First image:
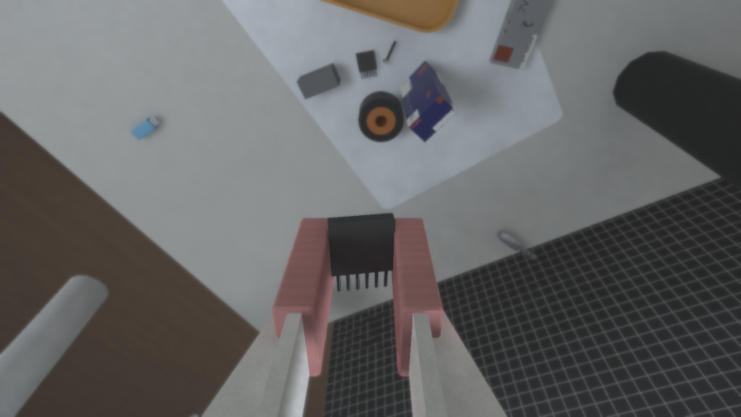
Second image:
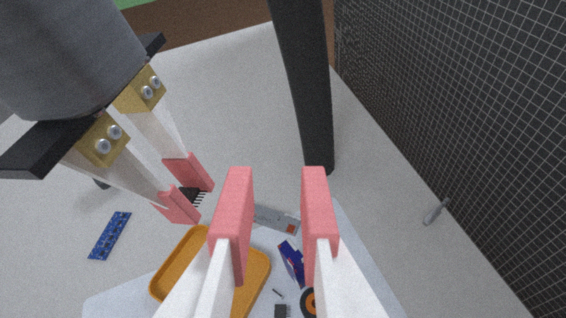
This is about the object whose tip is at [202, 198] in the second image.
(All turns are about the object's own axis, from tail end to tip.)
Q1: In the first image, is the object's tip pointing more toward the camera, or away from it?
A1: Away
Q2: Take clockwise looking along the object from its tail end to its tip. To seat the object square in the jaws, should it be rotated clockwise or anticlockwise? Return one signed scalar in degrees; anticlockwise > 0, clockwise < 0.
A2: -8.8
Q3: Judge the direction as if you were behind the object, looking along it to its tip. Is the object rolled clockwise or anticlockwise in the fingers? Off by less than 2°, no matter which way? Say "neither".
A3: Anticlockwise
